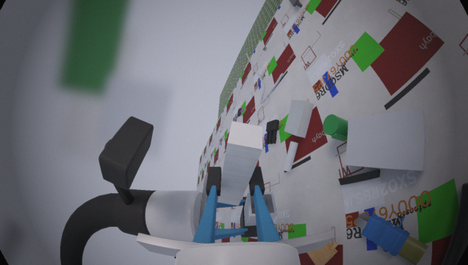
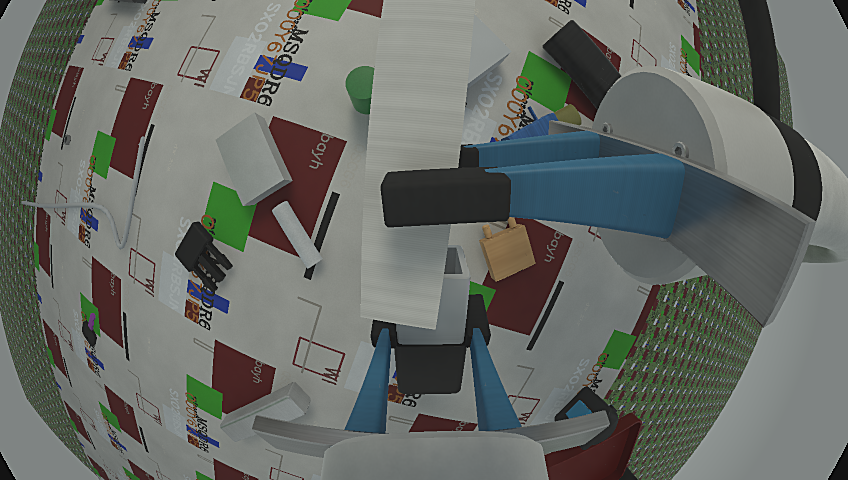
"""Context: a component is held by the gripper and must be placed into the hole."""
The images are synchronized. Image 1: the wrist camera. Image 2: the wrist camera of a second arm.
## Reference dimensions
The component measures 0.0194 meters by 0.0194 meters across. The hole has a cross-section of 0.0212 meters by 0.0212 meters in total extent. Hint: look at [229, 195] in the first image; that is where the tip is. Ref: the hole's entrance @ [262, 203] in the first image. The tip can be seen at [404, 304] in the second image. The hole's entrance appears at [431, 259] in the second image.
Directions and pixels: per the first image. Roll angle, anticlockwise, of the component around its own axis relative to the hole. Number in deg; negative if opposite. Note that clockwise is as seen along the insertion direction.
-7.3
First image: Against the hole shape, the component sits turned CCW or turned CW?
CW
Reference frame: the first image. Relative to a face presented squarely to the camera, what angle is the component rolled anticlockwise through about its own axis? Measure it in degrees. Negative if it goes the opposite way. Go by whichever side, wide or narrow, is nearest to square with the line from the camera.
6.2
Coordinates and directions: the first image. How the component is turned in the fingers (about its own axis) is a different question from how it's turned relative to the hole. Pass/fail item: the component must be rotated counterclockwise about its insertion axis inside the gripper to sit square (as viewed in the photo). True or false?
True
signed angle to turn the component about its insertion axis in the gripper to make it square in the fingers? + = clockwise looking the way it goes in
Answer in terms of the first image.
-7.8°
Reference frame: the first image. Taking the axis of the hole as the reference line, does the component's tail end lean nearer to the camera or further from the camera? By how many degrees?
nearer, 4.4°
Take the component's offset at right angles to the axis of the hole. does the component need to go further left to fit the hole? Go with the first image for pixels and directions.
no
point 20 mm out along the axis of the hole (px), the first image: [266, 192]
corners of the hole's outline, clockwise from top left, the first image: [250, 194], [271, 194], [274, 212], [251, 213]
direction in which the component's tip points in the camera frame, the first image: [-0.14, 0.74, 0.65]
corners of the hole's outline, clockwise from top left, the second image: [404, 247], [456, 247], [462, 273], [401, 274]
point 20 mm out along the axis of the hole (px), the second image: [431, 208]
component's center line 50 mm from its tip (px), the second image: [421, 116]
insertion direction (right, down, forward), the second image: [0.00, 0.92, 0.39]
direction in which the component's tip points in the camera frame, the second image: [-0.10, 0.94, 0.32]
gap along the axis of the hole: 2.1 mm
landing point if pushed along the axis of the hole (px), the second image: [404, 310]
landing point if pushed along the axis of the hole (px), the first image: [229, 196]
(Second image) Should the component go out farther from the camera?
Yes
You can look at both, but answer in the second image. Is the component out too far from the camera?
No
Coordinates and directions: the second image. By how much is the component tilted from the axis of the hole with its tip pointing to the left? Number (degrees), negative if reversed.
5.8
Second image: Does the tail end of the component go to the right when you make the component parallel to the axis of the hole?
no
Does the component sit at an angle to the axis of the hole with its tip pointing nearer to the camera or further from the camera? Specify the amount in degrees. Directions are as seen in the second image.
nearer, 4.5°
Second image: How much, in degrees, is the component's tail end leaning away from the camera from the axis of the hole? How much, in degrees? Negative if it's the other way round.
4.5
